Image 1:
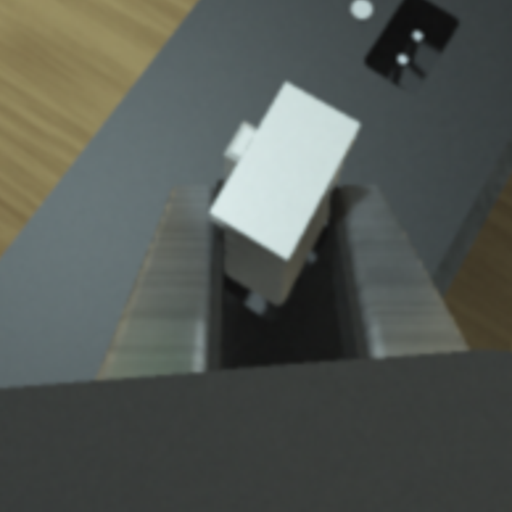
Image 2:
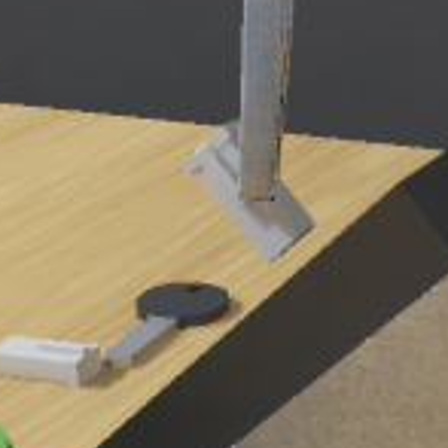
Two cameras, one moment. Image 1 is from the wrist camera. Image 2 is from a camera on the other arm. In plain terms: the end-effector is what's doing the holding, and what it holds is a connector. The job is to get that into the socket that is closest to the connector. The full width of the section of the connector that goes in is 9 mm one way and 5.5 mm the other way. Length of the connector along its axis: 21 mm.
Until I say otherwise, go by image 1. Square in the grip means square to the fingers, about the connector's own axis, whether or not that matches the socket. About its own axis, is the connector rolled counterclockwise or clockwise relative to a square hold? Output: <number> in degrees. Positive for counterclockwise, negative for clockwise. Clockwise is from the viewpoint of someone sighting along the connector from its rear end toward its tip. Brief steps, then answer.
Across its tip, its midline runs from (249, 224) to (306, 258)
Square in the fingers, that would run from (245, 241) to (310, 241)
So it's rolled about 31° clockwise
Final answer: -31
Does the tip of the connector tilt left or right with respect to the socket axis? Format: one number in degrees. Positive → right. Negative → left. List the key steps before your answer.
Tip at (277, 241)
20 mm back along its center line: (286, 172)
If it were straight, that would be at (286, 171)
The difference has a component of 0.1 px left
At about 14.37 px/mm, that's 0.1 / 14.37 = 0.0 mm
Its rear end leans asin(0.0 / 20) = 0° that way
Final answer: 0
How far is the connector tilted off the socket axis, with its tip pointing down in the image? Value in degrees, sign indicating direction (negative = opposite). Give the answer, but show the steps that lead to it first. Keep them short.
Tip at (277, 241)
20 mm back along its center line: (286, 172)
If it were straight, that would be at (286, 171)
The difference has a component of 0.1 px down in the image
At about 14.53 px/mm, that's 0.1 / 14.53 = 0.0 mm
Its rear end leans asin(0.0 / 20) = 0° that way
Final answer: 0
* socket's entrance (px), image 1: (275, 255)
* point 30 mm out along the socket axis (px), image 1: (288, 150)
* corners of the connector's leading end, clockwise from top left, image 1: (275, 177), (331, 210), (280, 308), (222, 272)
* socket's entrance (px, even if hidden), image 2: (312, 267)
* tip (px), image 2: (293, 244)
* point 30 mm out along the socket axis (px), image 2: (195, 121)
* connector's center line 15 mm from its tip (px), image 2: (234, 171)
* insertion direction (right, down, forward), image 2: [0.63, 0.78, 0.07]
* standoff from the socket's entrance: 4.8 mm
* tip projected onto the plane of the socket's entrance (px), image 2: (311, 268)
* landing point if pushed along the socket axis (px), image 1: (276, 254)
